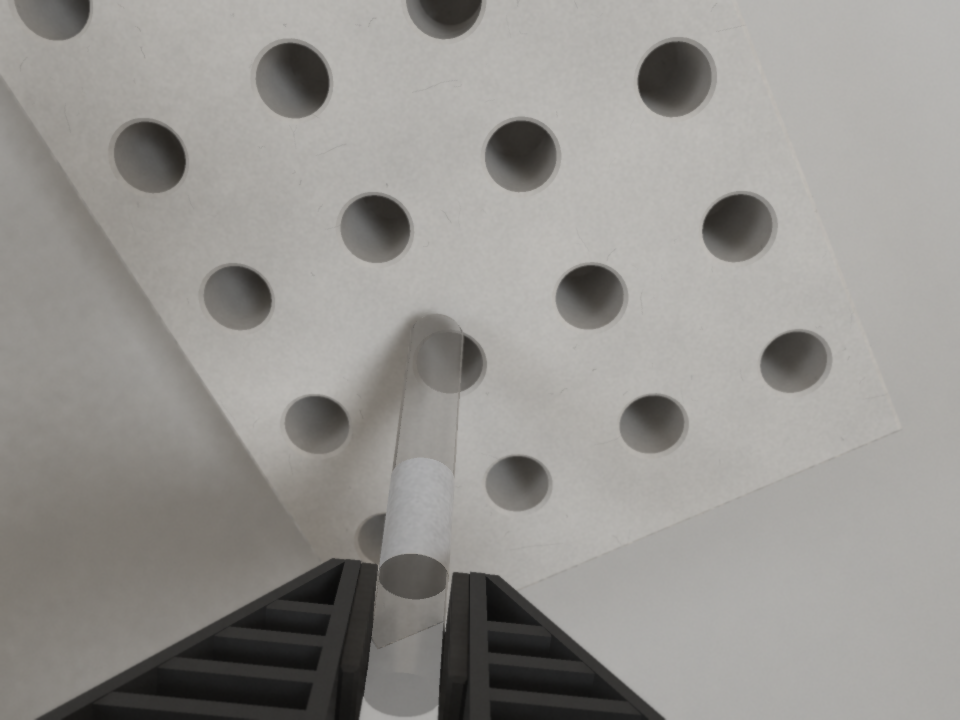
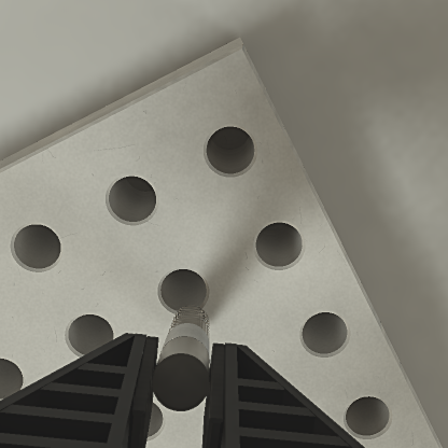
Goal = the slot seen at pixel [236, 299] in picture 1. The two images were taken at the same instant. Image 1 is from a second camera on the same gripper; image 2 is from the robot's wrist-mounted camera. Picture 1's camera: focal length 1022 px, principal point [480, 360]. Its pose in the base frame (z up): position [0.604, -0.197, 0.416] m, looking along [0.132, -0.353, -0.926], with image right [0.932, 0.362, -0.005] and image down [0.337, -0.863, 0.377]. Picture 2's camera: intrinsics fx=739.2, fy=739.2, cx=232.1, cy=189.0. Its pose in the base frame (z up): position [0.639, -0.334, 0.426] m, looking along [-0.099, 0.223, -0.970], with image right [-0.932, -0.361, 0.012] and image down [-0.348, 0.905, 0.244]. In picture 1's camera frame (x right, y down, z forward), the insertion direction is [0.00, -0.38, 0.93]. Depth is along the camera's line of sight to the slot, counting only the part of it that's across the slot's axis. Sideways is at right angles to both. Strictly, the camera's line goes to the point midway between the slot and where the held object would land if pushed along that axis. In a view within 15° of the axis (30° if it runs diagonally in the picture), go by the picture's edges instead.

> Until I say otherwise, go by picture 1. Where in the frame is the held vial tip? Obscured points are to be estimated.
[437, 333]

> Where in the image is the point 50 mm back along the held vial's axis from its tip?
[415, 560]

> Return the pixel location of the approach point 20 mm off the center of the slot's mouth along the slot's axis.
[207, 341]

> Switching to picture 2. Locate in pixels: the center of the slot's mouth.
[325, 334]

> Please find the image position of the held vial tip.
[191, 322]

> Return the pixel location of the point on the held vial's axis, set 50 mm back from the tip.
[184, 358]

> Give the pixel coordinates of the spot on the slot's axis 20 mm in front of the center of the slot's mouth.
[336, 371]

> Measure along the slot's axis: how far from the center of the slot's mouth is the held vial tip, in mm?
3 mm

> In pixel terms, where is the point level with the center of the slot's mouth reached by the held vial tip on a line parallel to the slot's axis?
[191, 317]

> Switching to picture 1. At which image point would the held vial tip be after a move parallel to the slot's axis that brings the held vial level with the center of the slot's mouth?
[437, 326]

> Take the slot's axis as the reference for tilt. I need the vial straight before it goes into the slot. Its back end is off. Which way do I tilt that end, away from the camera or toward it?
Toward the camera.

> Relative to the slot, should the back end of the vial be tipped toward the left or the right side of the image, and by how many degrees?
Toward the left side, 5 degrees

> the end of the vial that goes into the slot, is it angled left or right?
left
